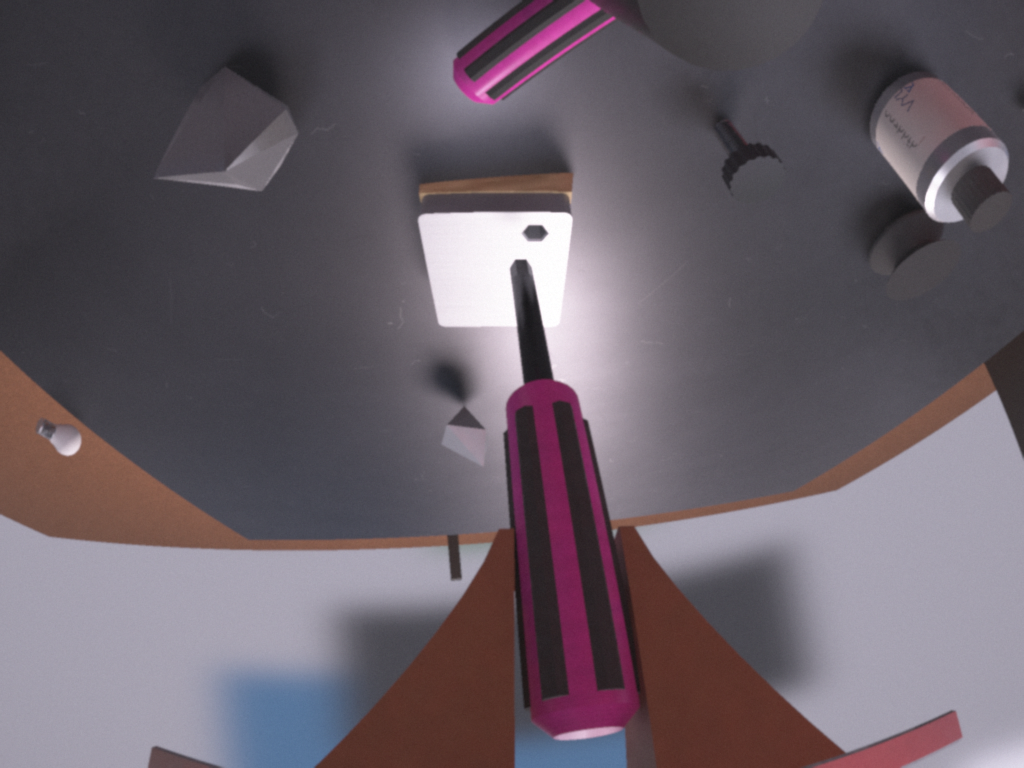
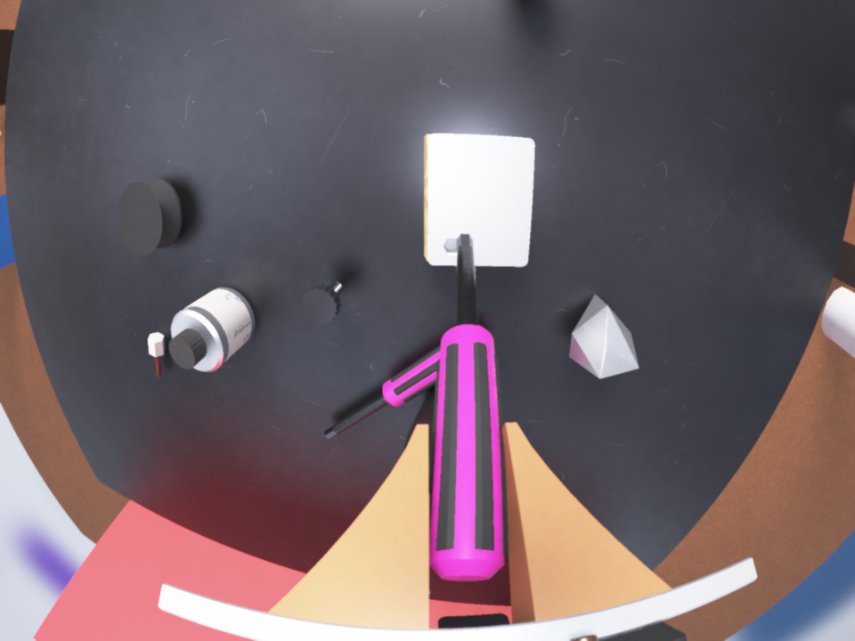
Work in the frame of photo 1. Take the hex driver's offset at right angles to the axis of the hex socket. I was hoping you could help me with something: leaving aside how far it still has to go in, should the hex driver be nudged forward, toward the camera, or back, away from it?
forward
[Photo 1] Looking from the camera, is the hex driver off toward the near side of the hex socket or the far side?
Far side
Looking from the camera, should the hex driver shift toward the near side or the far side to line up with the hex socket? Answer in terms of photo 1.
Near side
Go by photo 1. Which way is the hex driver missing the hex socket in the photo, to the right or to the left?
It's missing it to the left.
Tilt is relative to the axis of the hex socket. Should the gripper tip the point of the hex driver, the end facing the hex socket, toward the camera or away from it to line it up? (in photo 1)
Toward the camera
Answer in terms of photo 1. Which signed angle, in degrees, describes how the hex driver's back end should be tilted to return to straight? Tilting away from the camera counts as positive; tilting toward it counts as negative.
+19°
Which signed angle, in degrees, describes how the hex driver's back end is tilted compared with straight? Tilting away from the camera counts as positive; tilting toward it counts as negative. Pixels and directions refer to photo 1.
-19°
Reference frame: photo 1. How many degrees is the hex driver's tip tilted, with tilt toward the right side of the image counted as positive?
-4°
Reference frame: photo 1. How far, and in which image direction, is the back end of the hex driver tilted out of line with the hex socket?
4° to the right
